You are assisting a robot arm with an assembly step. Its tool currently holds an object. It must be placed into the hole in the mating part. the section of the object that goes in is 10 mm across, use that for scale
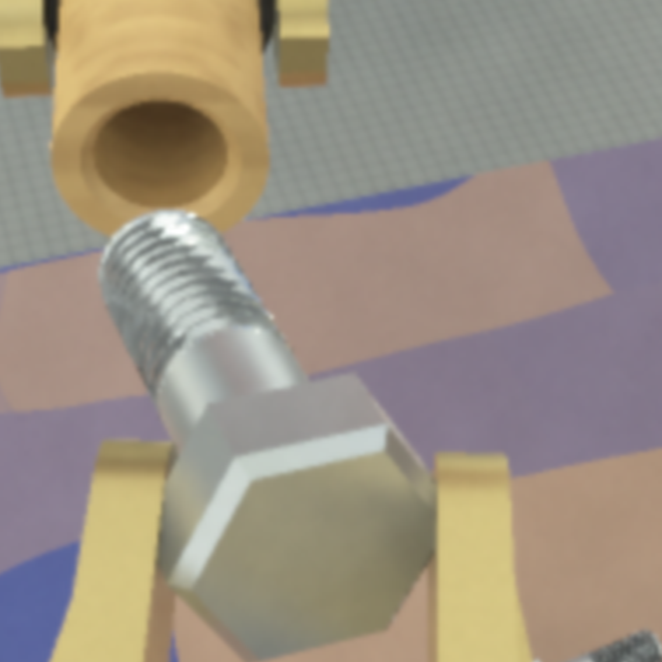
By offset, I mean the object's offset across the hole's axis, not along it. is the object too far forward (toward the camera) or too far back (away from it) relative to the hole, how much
too far forward, 2.3 mm
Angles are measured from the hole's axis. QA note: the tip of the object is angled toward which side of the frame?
Left
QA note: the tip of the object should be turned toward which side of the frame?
Right
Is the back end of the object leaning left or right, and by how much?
Right, 15°
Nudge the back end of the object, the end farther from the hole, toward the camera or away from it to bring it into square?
Away from it
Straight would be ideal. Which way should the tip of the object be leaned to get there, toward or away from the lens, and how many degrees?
Toward the lens, 11°
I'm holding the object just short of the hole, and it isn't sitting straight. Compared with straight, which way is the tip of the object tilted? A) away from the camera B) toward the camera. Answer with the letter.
A
